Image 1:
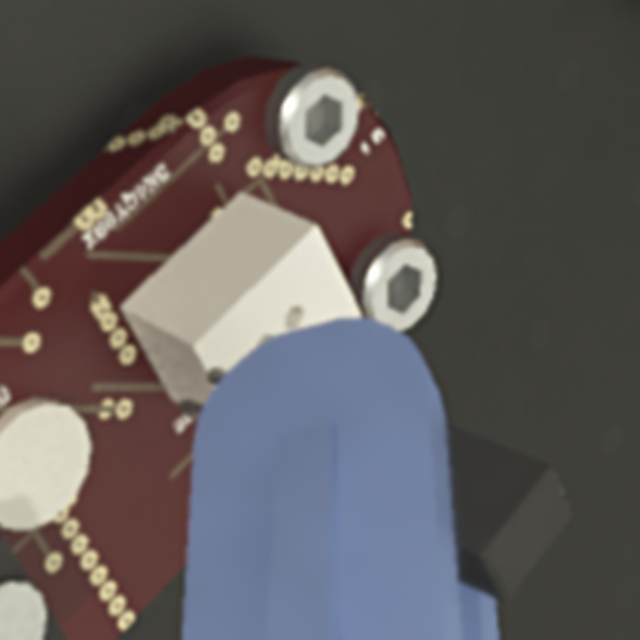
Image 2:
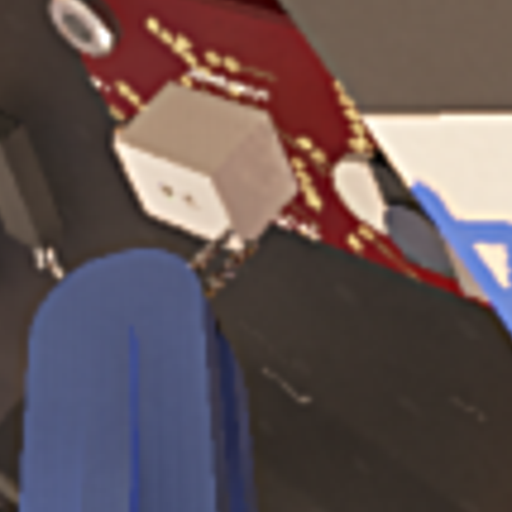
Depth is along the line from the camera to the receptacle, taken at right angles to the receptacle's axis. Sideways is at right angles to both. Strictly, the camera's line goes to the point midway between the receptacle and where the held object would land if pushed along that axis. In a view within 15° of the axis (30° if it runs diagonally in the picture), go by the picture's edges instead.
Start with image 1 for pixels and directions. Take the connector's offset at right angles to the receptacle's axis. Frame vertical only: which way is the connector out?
Toward the bottom
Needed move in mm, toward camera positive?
-4.2 mm
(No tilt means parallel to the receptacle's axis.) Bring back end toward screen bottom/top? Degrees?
Toward screen bottom, 4°
